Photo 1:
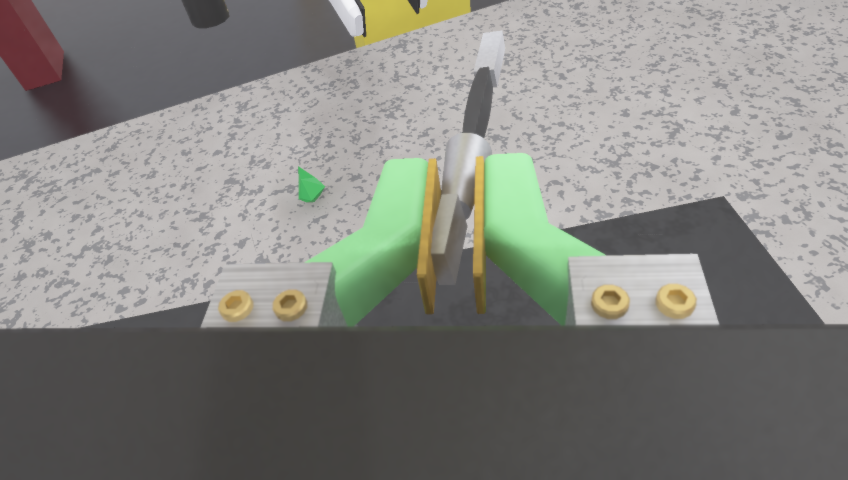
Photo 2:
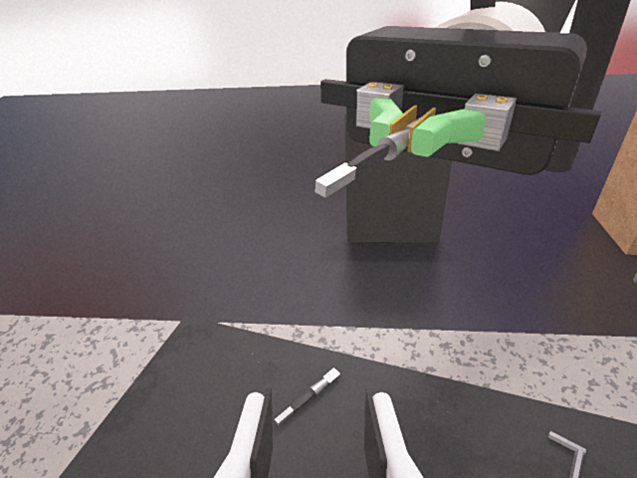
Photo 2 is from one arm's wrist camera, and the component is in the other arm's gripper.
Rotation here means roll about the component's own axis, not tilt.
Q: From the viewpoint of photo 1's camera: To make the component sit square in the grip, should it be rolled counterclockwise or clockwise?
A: clockwise
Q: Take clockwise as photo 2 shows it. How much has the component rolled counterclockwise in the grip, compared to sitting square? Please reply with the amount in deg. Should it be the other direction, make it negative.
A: -8
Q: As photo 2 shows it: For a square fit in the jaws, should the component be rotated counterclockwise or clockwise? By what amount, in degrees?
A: counterclockwise, 8 degrees
